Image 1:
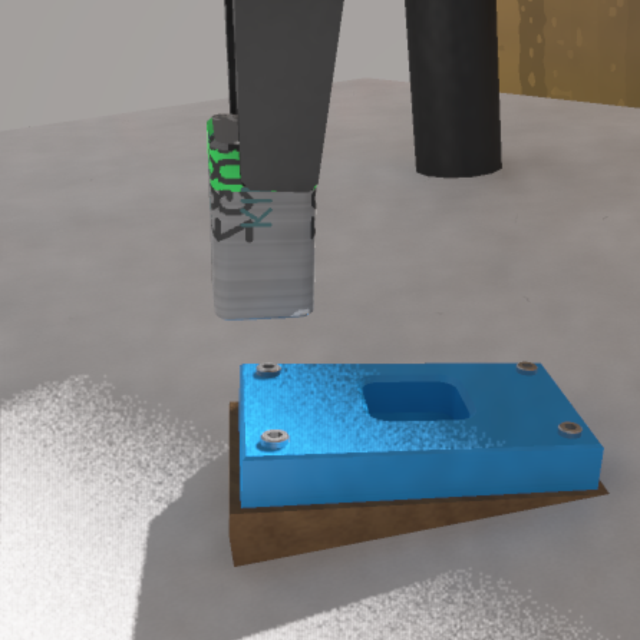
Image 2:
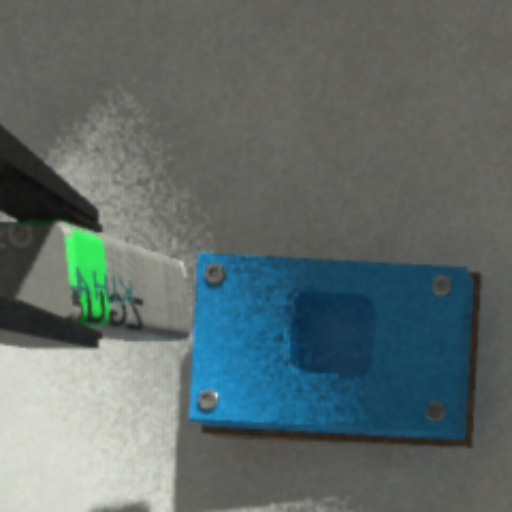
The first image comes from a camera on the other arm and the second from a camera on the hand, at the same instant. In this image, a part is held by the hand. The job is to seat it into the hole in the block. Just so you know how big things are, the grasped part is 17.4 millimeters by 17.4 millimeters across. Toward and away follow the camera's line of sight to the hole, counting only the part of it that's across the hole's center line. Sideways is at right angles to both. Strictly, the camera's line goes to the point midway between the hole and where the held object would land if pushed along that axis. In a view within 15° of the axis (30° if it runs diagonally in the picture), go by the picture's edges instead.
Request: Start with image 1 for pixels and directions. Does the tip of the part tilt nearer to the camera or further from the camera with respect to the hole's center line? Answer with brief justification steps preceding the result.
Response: If it were straight, the part would be seen about 71° from end-on
It's seen about 62° from end-on
Its rear end leans 71 - 62 = 9° nearer to the camera, so its tip points further from the camera
So: Further
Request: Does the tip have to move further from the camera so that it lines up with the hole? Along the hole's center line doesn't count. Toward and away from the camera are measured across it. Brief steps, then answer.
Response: Image 1: tip at (262, 298), hole at (415, 396)
Image 2: tip at (152, 301), hole at (329, 331)
Let g be the gap along the axis, d the offset away from image 1's camera, and s the offset to the right in image 1
s ≈ -30.6 mm
In image 1 it looks 16.2 mm out along the axis: 0.91 g + 0.41 d + 0.03 s = 16.2
In image 2 it looks 16.6 mm across the axis (down is positive): -0.91 d - 0.41 s = 16.6
Solving: g = 20.8 mm, d = -4.5 mm
So: Yes
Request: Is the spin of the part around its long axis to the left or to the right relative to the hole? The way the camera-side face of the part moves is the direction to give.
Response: Right
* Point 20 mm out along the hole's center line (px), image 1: (424, 305)
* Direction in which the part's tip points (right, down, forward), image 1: [-0.14, 0.89, 0.44]
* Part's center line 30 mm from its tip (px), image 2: (42, 275)
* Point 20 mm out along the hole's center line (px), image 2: (294, 307)
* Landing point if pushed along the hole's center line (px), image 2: (205, 326)
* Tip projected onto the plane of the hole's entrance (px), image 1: (258, 399)
